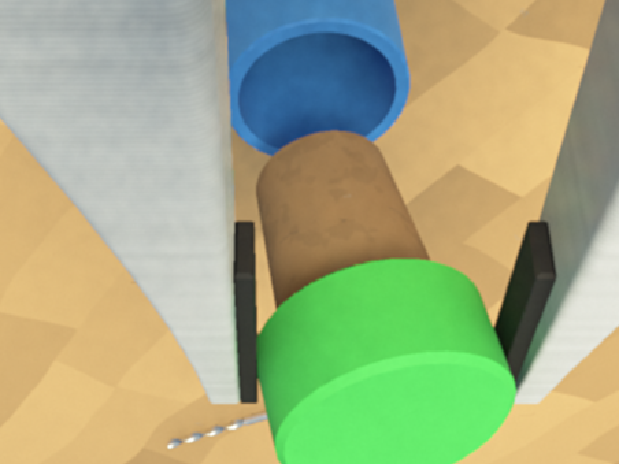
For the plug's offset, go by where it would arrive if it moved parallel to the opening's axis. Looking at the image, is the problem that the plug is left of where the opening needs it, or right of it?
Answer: It's left of it.

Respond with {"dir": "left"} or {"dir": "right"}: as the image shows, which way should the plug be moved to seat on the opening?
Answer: {"dir": "right"}

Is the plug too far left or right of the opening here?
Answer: left

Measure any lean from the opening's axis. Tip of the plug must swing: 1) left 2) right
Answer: 2

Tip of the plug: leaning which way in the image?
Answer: Left

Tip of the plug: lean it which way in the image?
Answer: Right

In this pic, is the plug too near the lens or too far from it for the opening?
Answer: Too far
